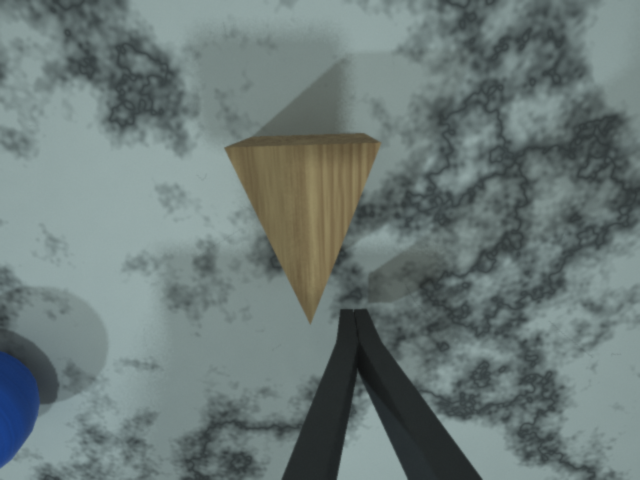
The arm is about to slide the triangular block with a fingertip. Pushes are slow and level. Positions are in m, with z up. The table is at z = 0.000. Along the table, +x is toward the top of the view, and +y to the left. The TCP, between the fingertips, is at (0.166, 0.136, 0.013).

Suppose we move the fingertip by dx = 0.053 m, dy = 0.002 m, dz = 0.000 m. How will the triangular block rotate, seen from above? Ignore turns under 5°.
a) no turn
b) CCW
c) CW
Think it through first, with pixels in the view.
The push goes from (353, 324) to (351, 161).
In the view, it goes mostly up.
The center of mass is at (307, 195). Projected to the push's height, it's at (308, 191).
The push's line passes right of the center of mass.
Pushing up, right of the center of mass, turns it counterclockwise.
Answer: b

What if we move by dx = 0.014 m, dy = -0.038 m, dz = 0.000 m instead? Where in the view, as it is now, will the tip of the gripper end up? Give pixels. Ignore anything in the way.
(474, 285)

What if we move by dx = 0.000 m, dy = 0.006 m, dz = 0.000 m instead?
(336, 324)

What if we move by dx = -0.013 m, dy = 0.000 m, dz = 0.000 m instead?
(352, 358)
